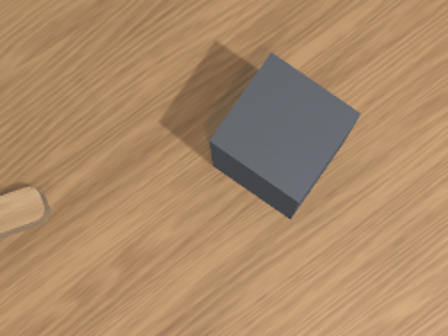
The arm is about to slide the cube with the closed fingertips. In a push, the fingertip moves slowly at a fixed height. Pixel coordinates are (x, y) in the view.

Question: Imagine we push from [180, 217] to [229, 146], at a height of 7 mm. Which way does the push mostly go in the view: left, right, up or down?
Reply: up

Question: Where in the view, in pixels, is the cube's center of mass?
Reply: [281, 141]

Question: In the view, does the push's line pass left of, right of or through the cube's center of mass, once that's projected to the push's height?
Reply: Left of it

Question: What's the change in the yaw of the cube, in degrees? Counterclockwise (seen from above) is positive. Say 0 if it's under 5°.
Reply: -28
